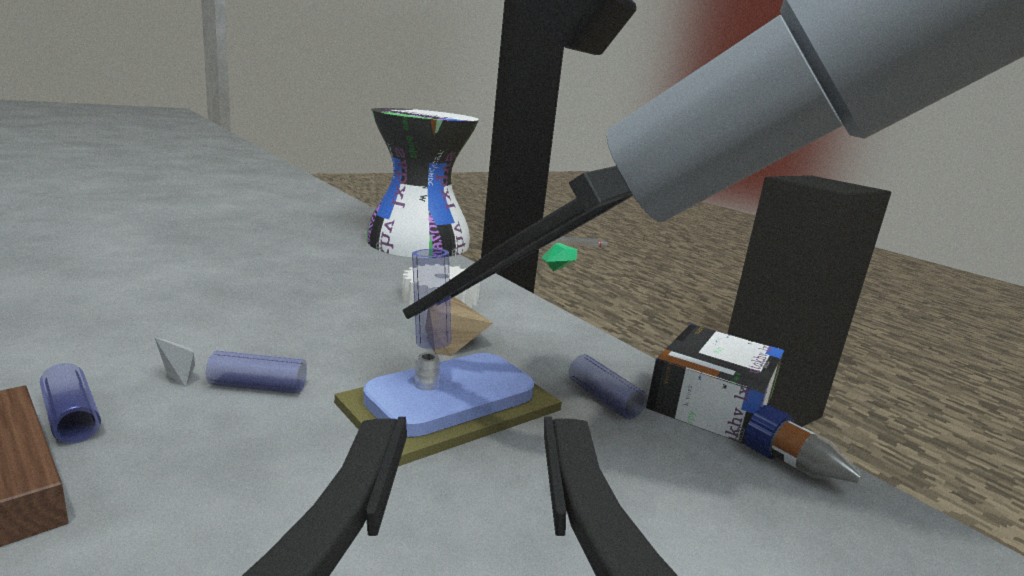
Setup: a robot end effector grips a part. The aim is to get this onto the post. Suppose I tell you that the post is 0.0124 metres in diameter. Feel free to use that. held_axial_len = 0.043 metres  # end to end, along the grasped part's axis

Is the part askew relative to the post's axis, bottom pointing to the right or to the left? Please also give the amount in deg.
Right, 6°

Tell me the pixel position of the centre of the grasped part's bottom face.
(433, 342)

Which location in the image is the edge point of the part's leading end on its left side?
(416, 343)

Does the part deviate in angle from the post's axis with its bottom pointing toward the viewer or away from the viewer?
Toward

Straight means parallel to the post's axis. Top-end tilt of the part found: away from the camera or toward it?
The top end is tilted 3° away from the camera.

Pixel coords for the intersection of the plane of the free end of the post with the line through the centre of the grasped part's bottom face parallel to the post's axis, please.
(432, 358)

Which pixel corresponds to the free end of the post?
(428, 356)

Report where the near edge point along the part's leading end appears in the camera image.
(433, 349)

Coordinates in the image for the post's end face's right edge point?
(438, 357)

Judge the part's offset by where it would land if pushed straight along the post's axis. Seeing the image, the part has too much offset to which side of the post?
The right

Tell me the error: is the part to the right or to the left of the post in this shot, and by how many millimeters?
To the right, 2 millimeters

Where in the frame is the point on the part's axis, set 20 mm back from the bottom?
(432, 302)
